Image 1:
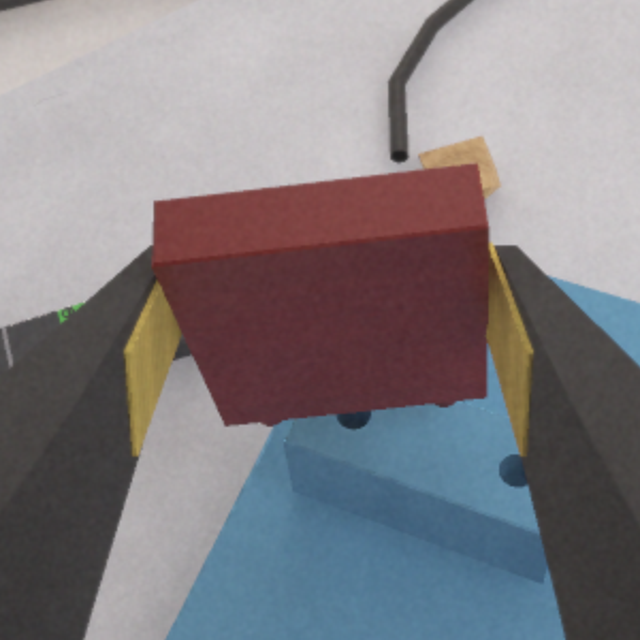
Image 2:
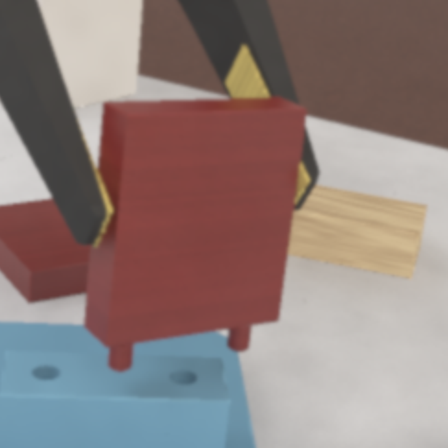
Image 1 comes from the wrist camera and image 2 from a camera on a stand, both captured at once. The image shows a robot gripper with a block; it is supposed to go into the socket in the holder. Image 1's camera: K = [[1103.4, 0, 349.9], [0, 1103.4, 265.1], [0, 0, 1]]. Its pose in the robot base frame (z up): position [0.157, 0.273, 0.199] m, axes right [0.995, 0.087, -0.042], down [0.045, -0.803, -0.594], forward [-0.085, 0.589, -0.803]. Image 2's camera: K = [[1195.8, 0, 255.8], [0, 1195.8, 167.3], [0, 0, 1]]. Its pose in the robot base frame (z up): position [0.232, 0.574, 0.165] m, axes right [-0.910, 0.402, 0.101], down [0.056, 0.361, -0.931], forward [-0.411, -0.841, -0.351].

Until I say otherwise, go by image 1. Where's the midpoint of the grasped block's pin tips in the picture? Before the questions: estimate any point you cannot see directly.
(357, 404)
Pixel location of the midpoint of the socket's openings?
(433, 441)
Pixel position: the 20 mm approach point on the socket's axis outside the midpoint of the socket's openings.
(436, 381)
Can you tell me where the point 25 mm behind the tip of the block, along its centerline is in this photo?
(342, 332)
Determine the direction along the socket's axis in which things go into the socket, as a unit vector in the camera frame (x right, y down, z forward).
[0.04, 0.59, 0.80]
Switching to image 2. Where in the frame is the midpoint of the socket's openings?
(115, 374)
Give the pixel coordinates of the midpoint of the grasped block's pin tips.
(180, 357)
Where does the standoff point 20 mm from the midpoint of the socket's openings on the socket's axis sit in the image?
(121, 291)
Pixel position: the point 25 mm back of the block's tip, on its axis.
(192, 249)
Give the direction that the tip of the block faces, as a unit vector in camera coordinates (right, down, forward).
[-0.12, 0.96, 0.27]
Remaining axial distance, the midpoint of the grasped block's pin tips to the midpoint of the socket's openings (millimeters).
4.5 mm
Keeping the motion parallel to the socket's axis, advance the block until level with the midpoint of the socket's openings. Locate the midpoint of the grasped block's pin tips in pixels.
(178, 376)
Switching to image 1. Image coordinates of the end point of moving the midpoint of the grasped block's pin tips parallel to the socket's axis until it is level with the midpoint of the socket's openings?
(358, 417)
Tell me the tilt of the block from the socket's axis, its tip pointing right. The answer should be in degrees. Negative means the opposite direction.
3
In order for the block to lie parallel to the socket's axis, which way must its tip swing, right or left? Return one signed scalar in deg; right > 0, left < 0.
-3
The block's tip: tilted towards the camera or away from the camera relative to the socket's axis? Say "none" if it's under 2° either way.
away
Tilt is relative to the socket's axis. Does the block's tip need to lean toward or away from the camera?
It needs to lean toward the camera.
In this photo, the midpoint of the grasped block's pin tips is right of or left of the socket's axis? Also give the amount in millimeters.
12.8 mm left
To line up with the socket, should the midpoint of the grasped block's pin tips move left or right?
right
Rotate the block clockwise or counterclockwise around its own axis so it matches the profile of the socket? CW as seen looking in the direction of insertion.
clockwise
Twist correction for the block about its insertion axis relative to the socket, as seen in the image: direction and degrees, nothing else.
clockwise 26°
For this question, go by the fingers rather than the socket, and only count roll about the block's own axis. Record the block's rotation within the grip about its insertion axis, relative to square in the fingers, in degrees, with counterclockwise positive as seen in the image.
+4°
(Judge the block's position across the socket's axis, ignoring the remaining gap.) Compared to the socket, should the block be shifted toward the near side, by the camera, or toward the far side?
Toward the near side, 4.8 mm.
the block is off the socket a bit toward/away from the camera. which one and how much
away, 4.8 mm
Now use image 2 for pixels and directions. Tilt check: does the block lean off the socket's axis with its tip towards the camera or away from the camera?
towards
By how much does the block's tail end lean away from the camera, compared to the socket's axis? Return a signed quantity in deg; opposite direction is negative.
5
